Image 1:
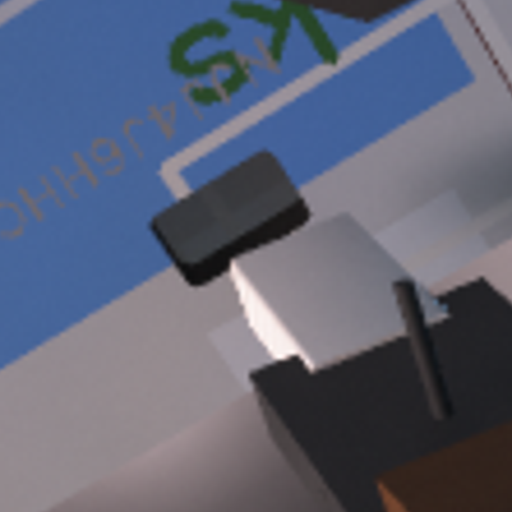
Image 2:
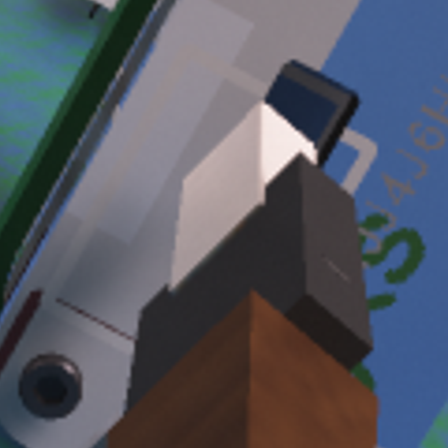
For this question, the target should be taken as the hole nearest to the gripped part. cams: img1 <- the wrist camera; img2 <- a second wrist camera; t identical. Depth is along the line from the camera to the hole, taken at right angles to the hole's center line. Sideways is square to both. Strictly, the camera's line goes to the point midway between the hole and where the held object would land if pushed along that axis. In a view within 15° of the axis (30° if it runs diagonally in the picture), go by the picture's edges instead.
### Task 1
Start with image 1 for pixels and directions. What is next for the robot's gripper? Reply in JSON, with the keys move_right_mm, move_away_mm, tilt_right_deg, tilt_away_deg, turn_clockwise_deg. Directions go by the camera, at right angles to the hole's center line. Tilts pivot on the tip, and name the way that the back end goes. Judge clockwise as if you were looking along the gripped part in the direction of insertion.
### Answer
{"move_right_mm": -2.9, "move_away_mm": -2.3, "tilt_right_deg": -7, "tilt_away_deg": 1, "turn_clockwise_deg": -13}
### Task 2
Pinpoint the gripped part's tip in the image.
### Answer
[298, 268]
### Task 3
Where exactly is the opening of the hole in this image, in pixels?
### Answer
[230, 220]
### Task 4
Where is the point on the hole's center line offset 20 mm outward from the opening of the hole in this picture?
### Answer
[280, 350]
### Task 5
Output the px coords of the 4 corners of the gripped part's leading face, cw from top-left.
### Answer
[230, 259], [345, 212], [366, 277], [252, 324]
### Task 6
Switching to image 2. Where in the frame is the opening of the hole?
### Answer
[294, 132]
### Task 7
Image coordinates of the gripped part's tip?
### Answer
[248, 163]
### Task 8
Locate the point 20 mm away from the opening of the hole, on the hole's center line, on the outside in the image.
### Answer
[319, 208]
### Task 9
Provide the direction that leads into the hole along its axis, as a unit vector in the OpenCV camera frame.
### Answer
[0.05, -0.16, 0.99]
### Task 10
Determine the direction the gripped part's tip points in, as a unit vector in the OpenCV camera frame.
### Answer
[0.11, -0.27, 0.96]
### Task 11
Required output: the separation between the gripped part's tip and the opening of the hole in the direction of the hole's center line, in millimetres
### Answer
6.0 mm
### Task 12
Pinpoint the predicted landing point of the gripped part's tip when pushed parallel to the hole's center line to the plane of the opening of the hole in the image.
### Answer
[244, 142]
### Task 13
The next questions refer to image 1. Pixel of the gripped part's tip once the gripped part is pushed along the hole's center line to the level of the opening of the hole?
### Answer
[283, 232]
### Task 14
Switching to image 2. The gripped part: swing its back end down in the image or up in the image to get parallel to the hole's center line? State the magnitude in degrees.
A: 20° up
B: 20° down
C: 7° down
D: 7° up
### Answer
D
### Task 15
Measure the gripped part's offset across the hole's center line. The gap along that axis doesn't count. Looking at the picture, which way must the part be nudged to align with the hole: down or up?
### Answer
Up
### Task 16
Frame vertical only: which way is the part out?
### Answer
Toward the bottom
